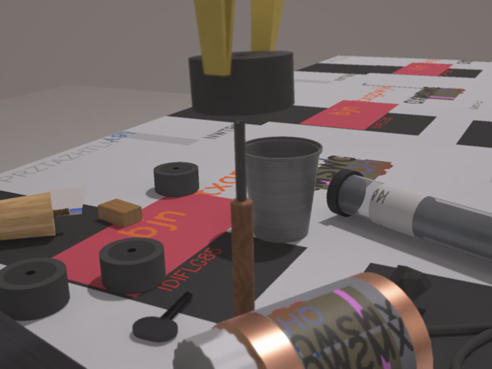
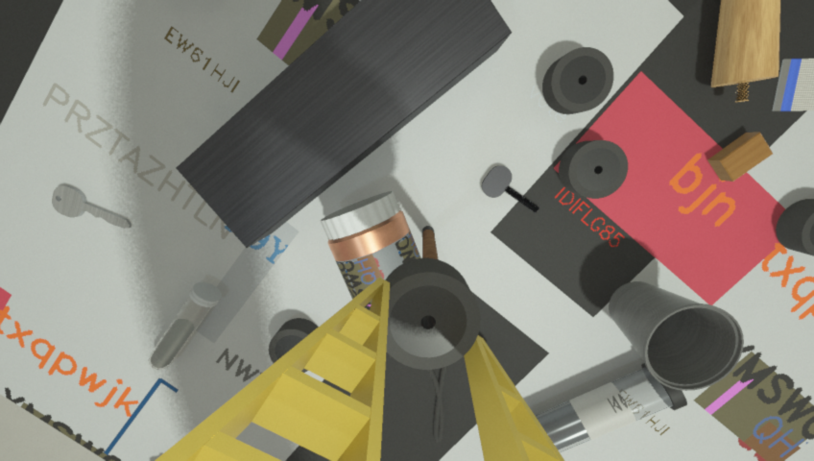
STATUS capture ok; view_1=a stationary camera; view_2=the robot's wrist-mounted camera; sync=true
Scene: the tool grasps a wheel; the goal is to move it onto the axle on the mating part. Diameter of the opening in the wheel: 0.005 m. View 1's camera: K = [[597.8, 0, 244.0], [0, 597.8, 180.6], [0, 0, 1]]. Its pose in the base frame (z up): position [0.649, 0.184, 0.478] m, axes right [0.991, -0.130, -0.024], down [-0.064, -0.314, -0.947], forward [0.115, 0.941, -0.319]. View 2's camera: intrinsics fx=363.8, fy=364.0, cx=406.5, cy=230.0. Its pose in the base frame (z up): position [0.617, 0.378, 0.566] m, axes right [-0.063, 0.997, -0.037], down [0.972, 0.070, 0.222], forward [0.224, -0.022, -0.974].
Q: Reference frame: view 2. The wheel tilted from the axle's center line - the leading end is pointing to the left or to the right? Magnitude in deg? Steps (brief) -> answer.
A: Leading end at [424, 301]
10 mm back along its center line: [426, 312]
If it were straight, that would be at [425, 313]
The difference has a component of 1.6 px to the right
At about 2.84 px/mm, that's 1.6 / 2.84 = 0.6 mm
Its back end leans asin(0.6 / 10) = 3° that way, so its leading end points to the left
Answer: Left, 3°
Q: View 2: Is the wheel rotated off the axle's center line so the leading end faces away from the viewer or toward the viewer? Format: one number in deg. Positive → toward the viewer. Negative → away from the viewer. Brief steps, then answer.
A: Leading end at [424, 301]
10 mm back along its center line: [426, 312]
If it were straight, that would be at [425, 313]
The difference has a component of 0.5 px toward the viewer
At about 2.63 px/mm, that's 0.5 / 2.63 = 0.2 mm
Its back end leans asin(0.2 / 10) = 1° that way, so its leading end points away from the viewer
Answer: -1
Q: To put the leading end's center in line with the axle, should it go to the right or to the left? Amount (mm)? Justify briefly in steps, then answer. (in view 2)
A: Leading end at [424, 301], axle at [433, 293]
Gap along the axis ≈ 5.3 mm
Pushed straight on, it lands at [424, 296]
Its miss has a component of 8.8 px to the left
Scale that way ≈ 2.55 px/mm
Offset = 8.8 / 2.55 = 3.5 mm
Answer: Right, 3.5 mm
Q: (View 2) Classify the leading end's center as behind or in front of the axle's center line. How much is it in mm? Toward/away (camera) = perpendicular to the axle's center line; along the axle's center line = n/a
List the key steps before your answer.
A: View 2: leading end at [424, 301], axle at [433, 293]
View 1: leading end at [243, 107], axle at [239, 120]
Let g be the gap along the axis, d the offset away from view 2's camera, and s the offset to the right in view 2
s ≈ -3.4 mm
In view 2 it looks 2.6 mm out along the axis: 0.39 g + 0.92 d + 0.03 s = 2.6
In view 1 it looks 4.4 mm out along the axis: 0.98 g + 0.05 d + 0.22 s = 4.4
Solving: g = 5.2 mm, d = 0.7 mm
Answer: Behind, 0.7 mm
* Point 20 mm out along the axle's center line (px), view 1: [237, 62]
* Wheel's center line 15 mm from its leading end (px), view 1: [241, 62]
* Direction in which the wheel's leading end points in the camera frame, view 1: [0.05, 0.96, 0.27]
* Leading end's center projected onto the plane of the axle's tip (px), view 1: [243, 122]
